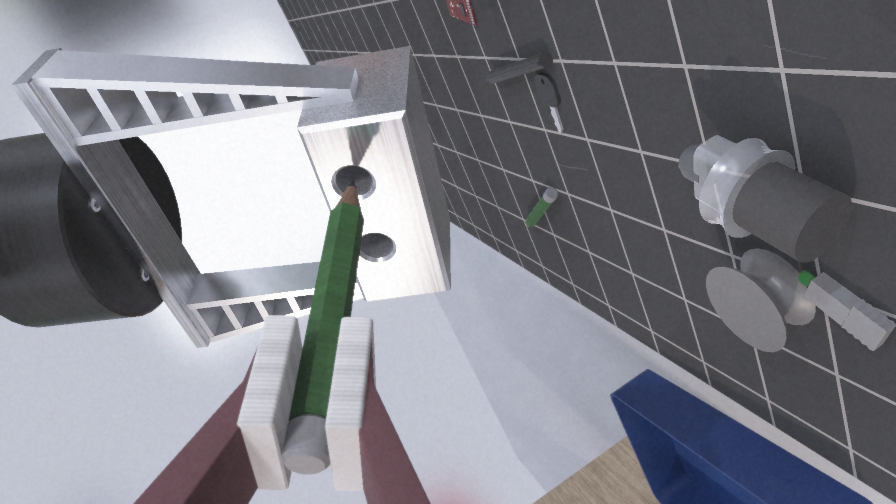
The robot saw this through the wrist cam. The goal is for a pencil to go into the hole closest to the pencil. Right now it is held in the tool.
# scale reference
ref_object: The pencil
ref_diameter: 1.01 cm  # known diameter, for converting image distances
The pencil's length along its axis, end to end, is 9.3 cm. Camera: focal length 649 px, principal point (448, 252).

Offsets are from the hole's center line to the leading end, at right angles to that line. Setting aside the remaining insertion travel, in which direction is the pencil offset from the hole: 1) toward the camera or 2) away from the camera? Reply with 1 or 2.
1

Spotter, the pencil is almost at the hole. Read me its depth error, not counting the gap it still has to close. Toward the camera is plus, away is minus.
+2.5 mm

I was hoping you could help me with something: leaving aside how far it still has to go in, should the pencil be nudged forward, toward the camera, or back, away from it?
back
